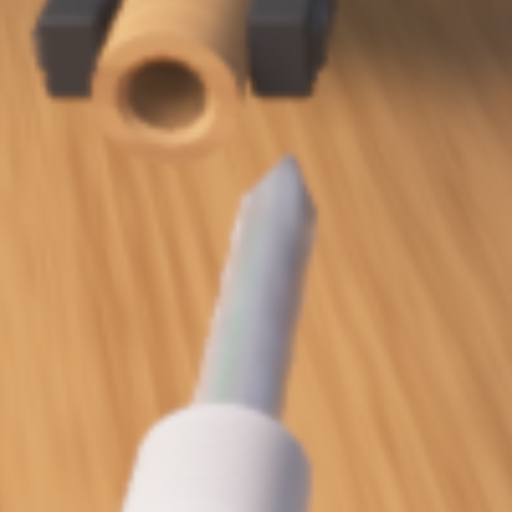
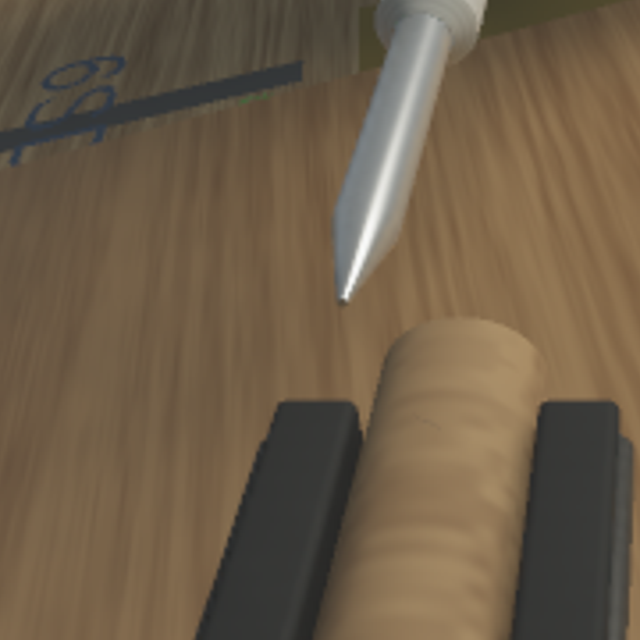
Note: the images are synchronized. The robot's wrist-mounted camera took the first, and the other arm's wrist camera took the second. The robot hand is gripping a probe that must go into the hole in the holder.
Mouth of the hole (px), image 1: (165, 100)
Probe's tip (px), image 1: (290, 159)
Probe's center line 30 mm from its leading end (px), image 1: (237, 414)
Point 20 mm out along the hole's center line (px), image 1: (117, 242)
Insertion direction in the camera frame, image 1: [0.02, -0.52, 0.85]
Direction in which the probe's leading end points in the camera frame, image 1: [0.02, -0.52, 0.85]
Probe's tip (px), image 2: (342, 303)
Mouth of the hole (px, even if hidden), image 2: (466, 377)
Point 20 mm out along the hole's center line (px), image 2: (502, 179)
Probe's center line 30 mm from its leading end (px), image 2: (416, 60)
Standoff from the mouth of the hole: 8 mm
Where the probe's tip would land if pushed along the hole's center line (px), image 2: (316, 386)
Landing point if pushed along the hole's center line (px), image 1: (300, 109)
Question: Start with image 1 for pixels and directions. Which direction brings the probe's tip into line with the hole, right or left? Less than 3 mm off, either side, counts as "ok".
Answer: Left
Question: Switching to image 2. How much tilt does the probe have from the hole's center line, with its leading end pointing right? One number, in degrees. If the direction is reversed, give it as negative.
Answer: 0
